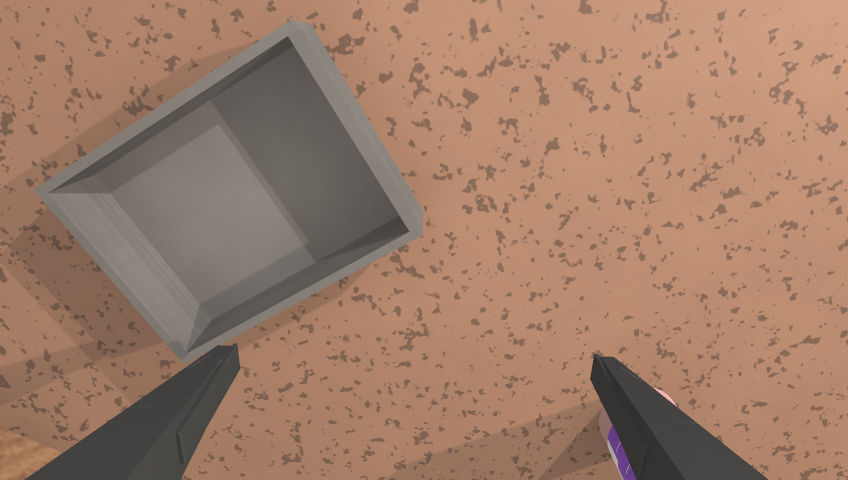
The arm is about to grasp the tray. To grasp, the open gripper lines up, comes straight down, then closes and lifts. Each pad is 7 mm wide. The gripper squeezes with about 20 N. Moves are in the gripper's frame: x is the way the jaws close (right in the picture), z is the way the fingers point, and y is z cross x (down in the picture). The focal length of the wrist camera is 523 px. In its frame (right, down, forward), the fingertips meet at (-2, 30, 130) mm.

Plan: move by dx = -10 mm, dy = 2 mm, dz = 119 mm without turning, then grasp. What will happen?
It's held firmly, and lifts cleanly.

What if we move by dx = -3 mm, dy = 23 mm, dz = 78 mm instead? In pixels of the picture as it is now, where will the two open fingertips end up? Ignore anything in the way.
(302, 296) and (519, 302)

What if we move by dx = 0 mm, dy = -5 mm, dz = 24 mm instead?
(265, 294) and (569, 303)

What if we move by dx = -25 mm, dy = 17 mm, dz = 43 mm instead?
(211, 327) and (472, 335)

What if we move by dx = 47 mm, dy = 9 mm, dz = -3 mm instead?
(426, 398) and (775, 408)
